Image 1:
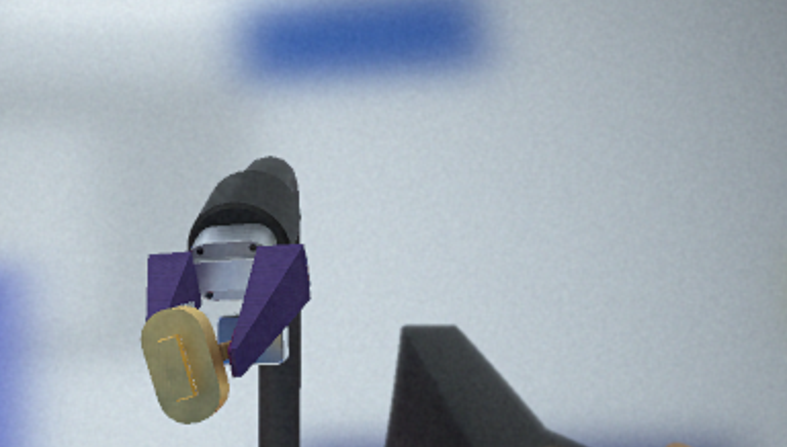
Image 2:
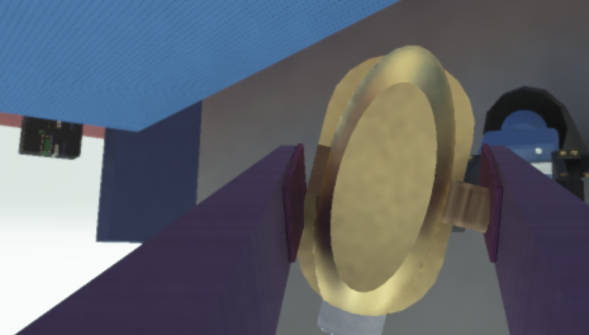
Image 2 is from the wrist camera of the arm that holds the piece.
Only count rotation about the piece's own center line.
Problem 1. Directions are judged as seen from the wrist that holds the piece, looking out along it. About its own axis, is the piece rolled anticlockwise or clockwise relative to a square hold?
clockwise

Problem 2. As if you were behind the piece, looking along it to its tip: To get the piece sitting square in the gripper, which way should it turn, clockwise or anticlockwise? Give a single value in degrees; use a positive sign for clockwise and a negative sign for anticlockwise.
-14

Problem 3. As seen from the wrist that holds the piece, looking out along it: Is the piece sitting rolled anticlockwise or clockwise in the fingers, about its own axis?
clockwise
